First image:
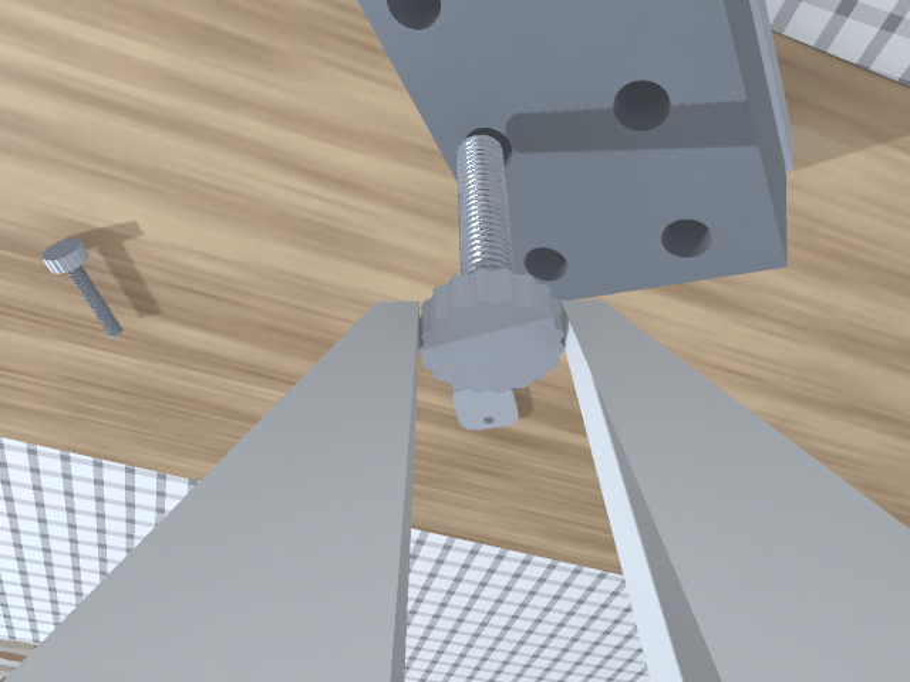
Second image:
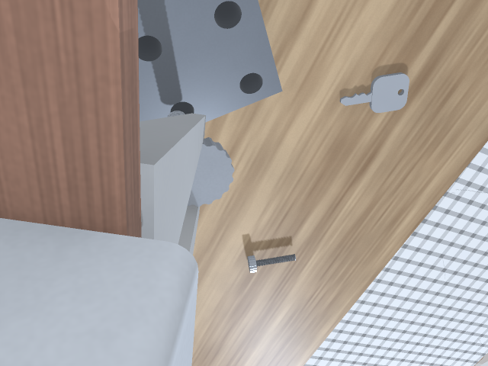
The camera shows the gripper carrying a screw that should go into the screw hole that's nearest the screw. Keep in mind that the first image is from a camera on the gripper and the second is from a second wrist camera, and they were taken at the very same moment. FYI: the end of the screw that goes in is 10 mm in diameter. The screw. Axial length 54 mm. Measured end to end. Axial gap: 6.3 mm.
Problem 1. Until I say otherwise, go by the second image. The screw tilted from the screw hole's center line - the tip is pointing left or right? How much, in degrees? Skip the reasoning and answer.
4° left
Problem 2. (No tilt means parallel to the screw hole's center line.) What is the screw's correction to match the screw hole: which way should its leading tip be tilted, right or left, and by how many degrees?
Right, 4 degrees
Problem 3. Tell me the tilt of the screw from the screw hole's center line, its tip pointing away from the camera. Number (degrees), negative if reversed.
16
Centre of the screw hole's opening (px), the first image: [487, 149]
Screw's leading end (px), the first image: [479, 153]
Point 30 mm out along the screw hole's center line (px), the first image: [450, 237]
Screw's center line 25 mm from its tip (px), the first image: [484, 232]
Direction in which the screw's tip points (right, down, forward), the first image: [-0.02, -0.76, 0.65]
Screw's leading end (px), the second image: [177, 120]
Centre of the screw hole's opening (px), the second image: [182, 111]
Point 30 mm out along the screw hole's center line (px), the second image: [192, 154]
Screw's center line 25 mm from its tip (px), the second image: [186, 142]
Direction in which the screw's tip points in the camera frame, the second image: [-0.29, -0.48, 0.83]
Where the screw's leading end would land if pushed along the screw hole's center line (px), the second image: [175, 112]
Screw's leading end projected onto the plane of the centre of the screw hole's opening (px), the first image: [486, 136]
